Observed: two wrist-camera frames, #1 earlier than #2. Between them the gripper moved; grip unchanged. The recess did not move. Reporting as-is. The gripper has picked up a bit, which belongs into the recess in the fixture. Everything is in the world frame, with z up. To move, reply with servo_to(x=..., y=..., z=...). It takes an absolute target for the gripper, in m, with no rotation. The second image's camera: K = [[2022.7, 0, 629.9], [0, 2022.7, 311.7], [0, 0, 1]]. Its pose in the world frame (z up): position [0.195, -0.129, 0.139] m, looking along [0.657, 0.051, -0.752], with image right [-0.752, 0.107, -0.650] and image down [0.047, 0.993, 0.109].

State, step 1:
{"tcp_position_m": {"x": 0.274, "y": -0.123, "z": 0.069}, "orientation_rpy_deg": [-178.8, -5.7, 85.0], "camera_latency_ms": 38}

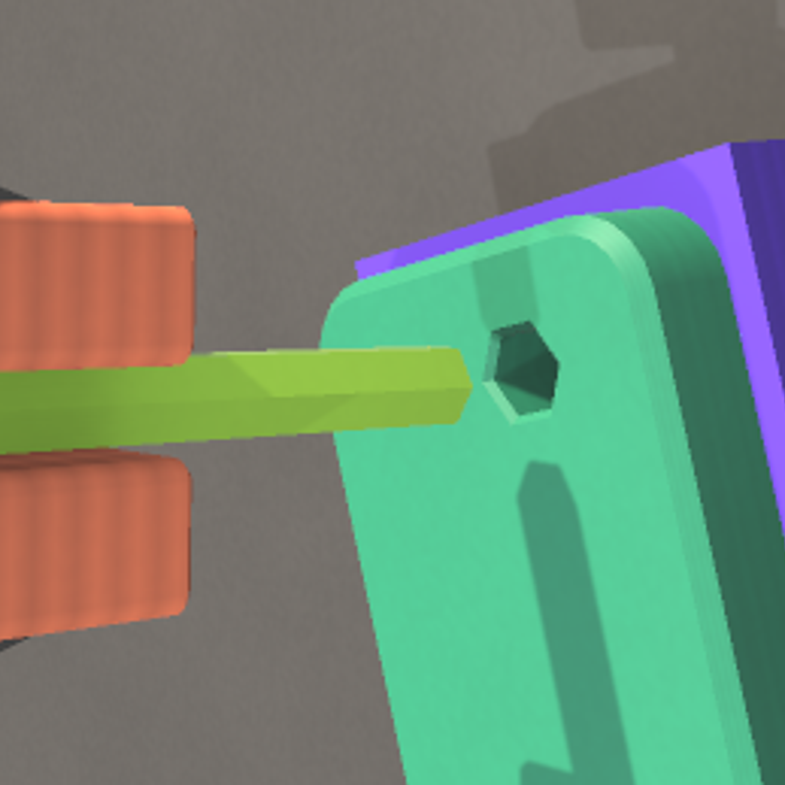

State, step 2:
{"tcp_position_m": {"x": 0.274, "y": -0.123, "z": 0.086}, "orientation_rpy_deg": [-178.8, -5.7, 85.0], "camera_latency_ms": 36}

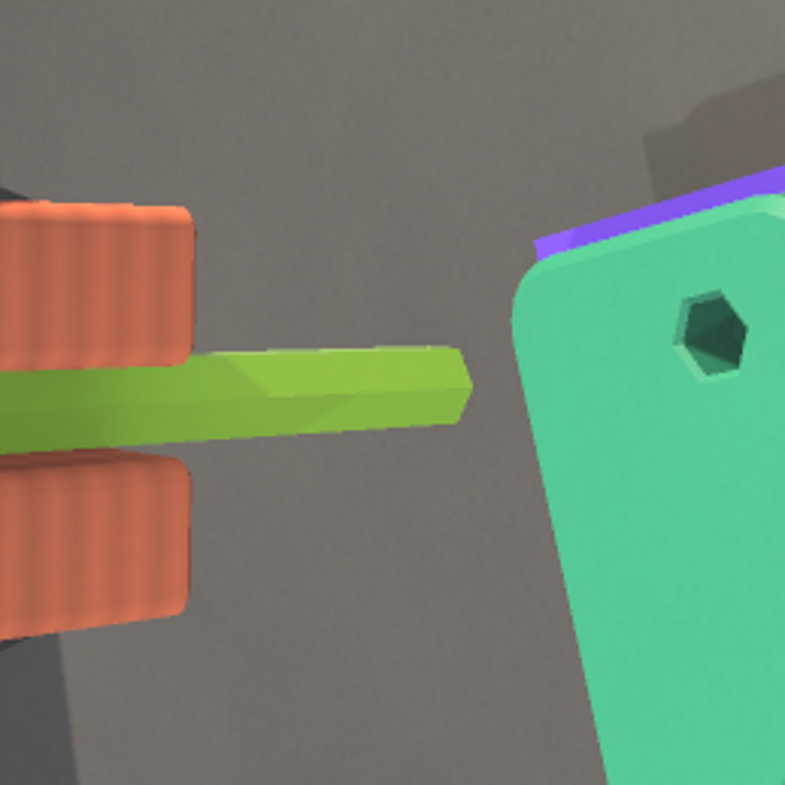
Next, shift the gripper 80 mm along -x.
servo_to(x=0.194, y=-0.123, z=0.086)
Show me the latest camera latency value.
36 ms
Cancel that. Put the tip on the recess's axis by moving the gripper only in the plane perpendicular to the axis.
servo_to(x=0.274, y=-0.123, z=0.086)
